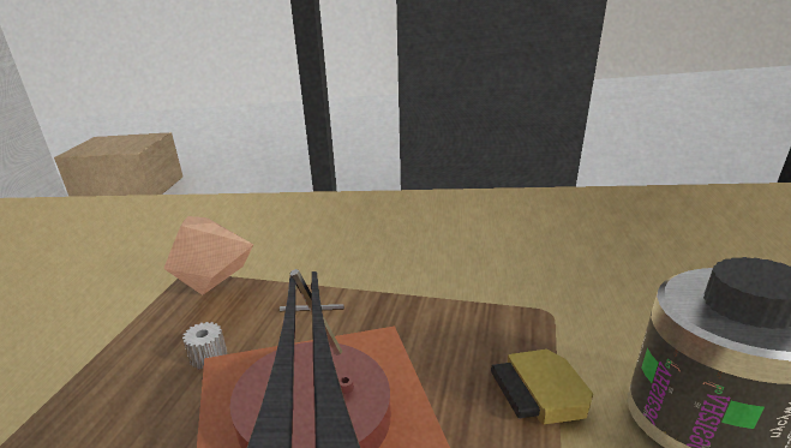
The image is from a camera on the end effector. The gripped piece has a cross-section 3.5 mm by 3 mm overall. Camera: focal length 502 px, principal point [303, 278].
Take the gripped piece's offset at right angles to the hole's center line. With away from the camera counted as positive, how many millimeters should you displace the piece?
3.1 mm
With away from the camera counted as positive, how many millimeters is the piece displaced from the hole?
-3.1 mm
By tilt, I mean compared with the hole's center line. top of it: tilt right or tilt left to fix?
right
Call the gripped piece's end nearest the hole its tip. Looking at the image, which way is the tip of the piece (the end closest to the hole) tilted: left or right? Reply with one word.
right
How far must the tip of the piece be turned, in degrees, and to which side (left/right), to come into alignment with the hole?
17 degrees, left
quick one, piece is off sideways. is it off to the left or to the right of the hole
to the left
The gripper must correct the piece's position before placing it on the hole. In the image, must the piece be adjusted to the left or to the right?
To the right
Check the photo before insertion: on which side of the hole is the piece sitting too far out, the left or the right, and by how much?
The left, 1.4 mm
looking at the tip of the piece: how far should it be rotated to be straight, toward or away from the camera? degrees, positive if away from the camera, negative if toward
-3°
